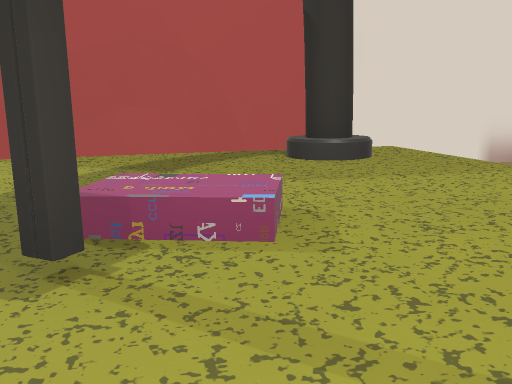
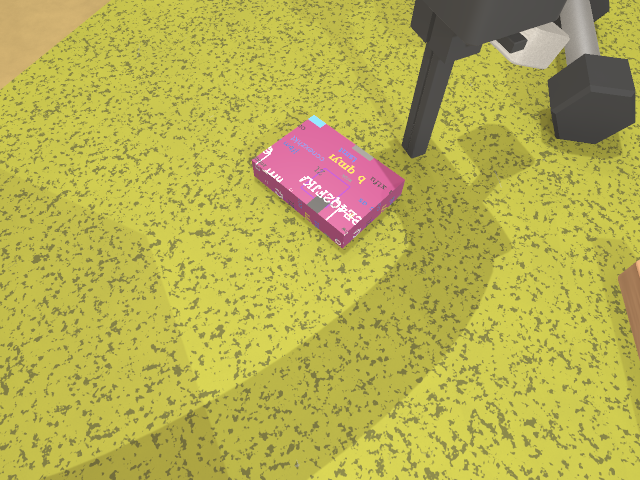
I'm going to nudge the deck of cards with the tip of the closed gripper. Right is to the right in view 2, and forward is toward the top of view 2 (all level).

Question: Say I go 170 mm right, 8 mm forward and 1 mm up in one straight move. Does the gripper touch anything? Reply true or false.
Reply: true
